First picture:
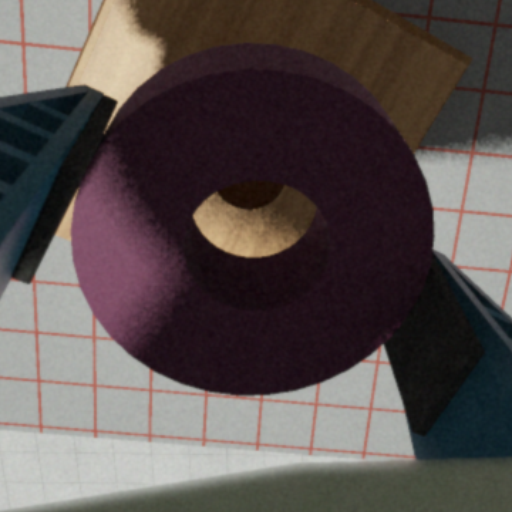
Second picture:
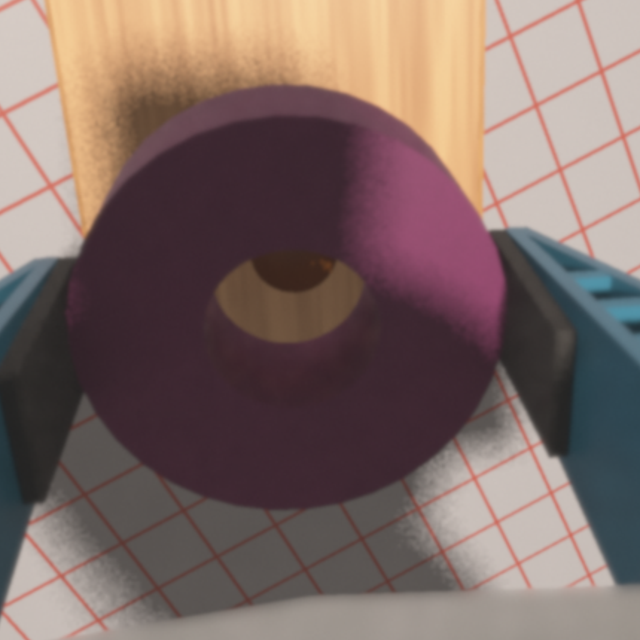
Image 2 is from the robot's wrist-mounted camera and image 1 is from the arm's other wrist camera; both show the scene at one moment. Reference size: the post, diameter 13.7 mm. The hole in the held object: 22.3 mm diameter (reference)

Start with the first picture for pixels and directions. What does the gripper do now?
It's lined up and straight, so guide it straight on.
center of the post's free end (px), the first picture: (249, 176)
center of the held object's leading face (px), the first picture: (254, 200)
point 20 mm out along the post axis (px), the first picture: (252, 223)
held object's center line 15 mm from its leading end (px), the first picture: (257, 237)
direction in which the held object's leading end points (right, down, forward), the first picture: [-0.11, -0.40, 0.91]
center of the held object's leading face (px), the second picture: (289, 274)
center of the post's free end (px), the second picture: (294, 252)
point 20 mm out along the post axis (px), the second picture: (296, 302)
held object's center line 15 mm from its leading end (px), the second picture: (292, 318)
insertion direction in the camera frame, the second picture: [-0.10, -0.38, 0.92]
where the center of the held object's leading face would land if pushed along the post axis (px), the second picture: (288, 251)
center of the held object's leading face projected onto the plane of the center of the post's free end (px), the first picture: (253, 179)
